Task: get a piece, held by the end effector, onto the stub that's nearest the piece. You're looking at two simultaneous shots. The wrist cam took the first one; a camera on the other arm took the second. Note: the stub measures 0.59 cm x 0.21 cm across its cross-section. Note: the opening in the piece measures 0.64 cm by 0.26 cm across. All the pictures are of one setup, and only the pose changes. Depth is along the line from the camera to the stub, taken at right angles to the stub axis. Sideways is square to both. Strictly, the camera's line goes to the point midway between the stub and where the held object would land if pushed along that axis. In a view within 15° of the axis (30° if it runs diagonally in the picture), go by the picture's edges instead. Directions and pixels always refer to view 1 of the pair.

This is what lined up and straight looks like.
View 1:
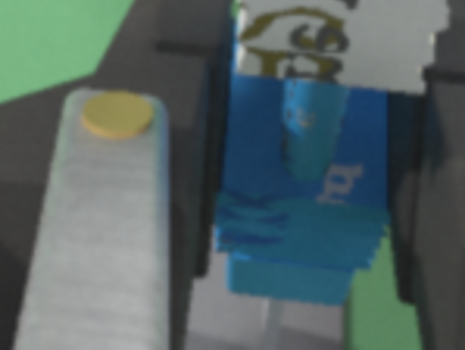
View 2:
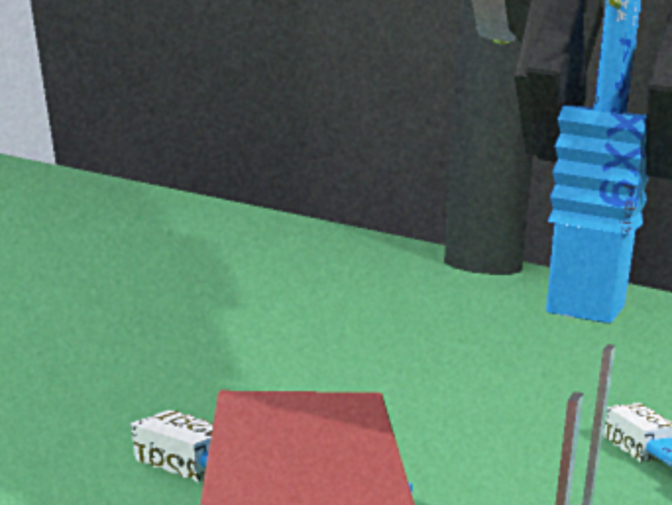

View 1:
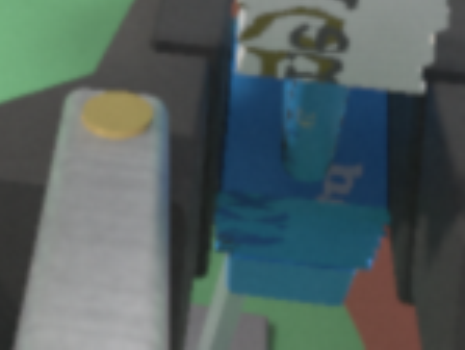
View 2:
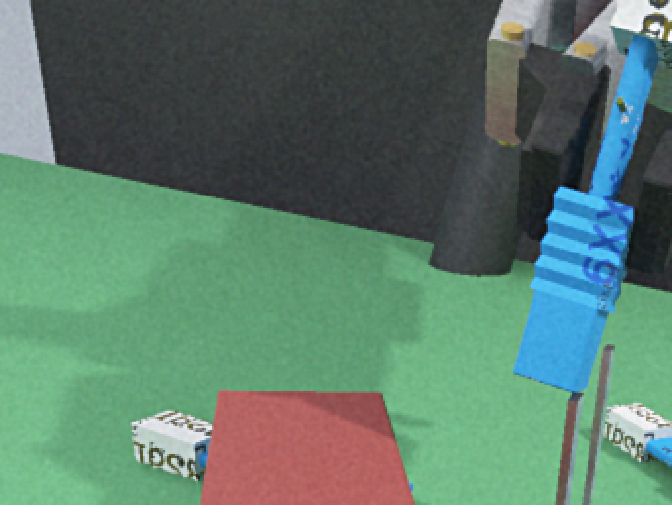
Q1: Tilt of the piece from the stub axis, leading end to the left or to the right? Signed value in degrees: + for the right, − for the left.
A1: +2.8
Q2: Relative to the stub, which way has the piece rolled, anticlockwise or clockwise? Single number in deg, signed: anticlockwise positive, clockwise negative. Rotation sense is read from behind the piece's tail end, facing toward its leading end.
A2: 0.0
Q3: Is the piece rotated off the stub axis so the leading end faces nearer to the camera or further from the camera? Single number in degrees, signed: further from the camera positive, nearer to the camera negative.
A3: +16.1
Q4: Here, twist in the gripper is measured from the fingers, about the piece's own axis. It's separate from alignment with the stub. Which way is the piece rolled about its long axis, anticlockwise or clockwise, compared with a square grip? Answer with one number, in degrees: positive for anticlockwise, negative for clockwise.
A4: 0.0
